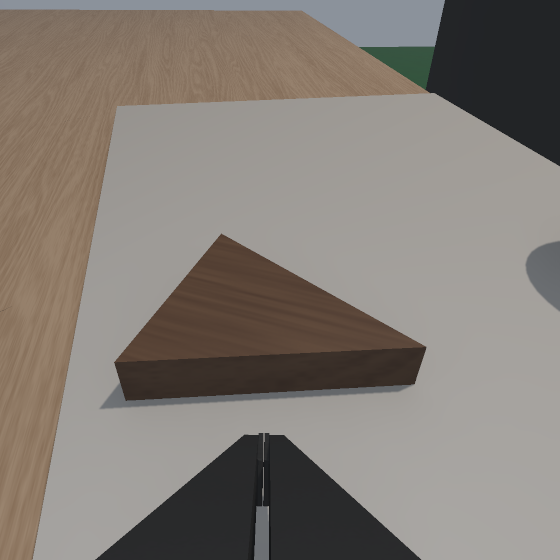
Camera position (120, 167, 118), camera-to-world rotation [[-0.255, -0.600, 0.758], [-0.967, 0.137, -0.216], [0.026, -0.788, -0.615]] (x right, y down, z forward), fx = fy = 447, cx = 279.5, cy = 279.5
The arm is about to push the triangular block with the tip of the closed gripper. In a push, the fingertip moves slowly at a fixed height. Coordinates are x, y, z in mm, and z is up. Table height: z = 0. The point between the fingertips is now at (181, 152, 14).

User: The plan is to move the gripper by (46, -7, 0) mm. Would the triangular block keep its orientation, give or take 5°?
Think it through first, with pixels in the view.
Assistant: The push goes from (263, 453) to (253, 325).
In the view, it goes mostly up.
The center of mass is at (253, 324). Projected to the push's height, it's at (253, 313).
The push's line passes through the center of mass.
Pushing up, through the center of mass, slides it with almost no turn.
Answer: Yes.
